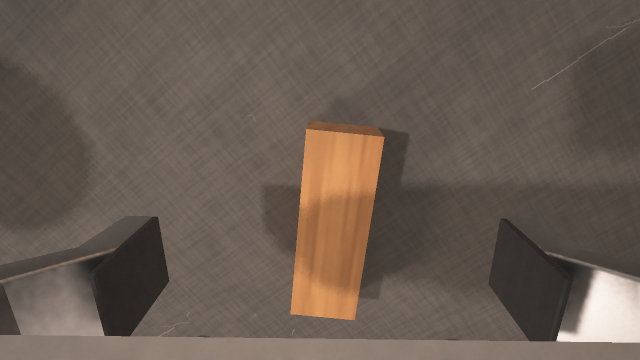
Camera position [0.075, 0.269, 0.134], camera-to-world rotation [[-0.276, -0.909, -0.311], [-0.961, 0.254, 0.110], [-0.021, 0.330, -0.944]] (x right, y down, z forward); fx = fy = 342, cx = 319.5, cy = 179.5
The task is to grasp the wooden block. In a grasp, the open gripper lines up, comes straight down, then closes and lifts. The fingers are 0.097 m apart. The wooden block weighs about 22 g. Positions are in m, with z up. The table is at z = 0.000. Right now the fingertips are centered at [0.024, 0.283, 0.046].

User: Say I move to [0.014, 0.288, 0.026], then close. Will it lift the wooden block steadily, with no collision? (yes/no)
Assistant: no
